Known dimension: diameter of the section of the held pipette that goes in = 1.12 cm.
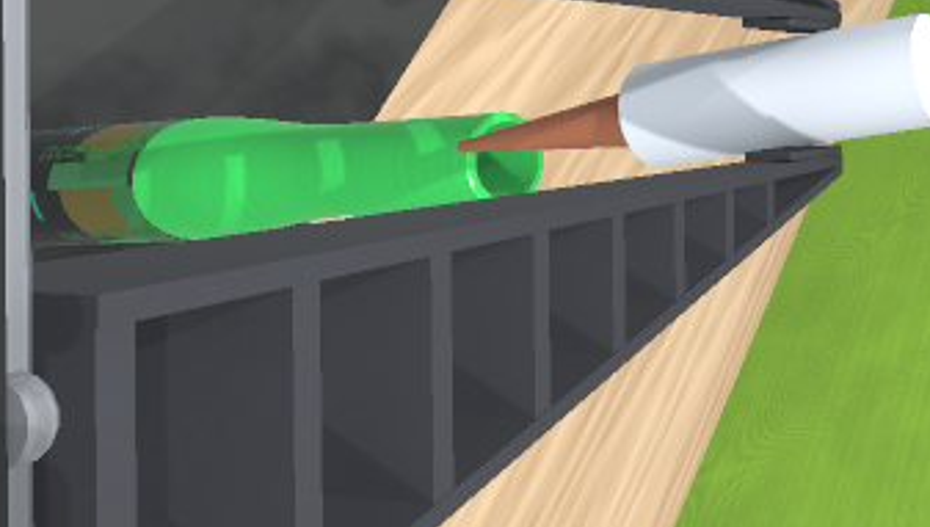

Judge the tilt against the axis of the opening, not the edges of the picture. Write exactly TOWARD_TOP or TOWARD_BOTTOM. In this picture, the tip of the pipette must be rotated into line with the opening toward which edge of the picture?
TOWARD_TOP

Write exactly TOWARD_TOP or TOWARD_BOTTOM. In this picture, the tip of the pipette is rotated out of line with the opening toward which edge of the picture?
TOWARD_BOTTOM

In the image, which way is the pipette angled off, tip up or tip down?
Tip down

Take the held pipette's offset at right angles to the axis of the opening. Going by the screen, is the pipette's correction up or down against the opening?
The correction is down on the screen.

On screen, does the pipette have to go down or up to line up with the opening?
Down

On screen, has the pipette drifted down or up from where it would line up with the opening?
Up

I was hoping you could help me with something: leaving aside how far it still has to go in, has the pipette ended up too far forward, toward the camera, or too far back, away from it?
forward
